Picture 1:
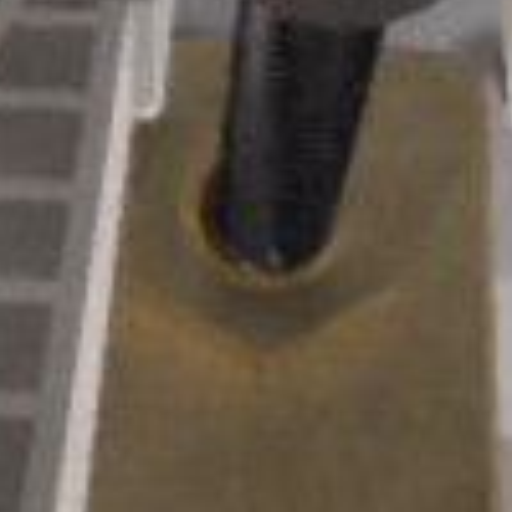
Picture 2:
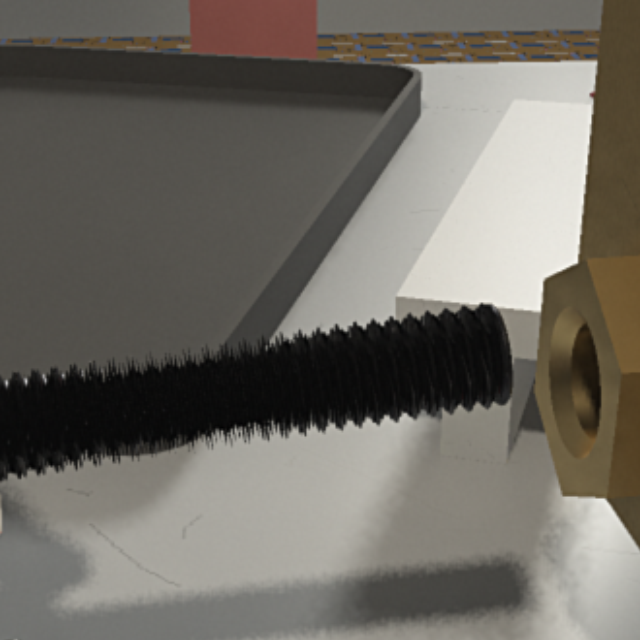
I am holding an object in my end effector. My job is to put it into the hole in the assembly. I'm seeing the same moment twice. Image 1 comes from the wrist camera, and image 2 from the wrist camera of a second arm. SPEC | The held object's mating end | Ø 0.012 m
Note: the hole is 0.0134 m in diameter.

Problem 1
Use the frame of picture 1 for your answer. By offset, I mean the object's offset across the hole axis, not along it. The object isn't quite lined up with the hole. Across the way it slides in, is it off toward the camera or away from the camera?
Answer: toward
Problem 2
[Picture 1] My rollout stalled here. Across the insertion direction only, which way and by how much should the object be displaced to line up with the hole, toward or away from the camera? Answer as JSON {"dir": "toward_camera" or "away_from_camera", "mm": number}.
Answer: {"dir": "away_from_camera", "mm": 4.3}
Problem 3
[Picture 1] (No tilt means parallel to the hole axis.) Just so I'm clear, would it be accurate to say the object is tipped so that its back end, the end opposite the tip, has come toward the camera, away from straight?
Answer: No
